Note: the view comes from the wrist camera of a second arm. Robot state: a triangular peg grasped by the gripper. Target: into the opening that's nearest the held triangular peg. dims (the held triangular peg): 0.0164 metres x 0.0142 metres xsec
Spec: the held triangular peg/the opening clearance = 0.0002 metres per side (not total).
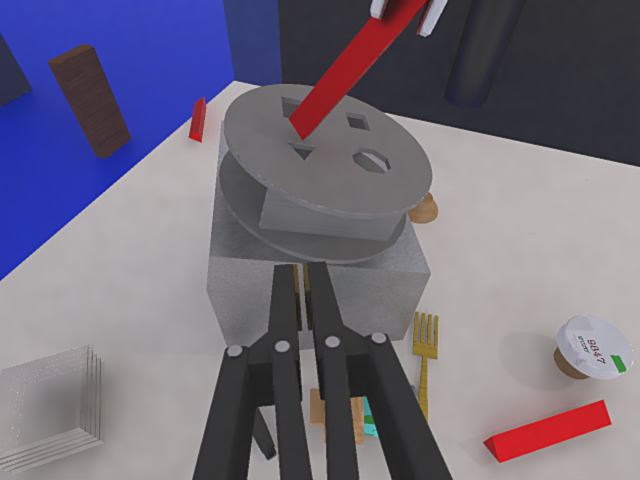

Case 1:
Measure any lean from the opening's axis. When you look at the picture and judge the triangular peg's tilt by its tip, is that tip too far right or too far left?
The tip is too far left.

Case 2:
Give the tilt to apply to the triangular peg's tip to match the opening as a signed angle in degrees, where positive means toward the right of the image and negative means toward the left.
+24.4°

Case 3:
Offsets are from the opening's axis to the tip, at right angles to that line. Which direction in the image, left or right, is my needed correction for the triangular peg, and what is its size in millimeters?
Right, 3.7 mm

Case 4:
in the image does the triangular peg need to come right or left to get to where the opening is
right

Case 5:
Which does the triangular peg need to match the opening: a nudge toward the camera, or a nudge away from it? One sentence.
It needs a nudge toward the camera.

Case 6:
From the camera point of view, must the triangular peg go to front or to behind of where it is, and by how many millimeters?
To front, 6.7 mm

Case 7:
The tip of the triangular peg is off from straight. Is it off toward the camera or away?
toward

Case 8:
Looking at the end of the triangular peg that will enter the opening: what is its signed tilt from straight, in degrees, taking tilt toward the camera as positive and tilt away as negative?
6.8°
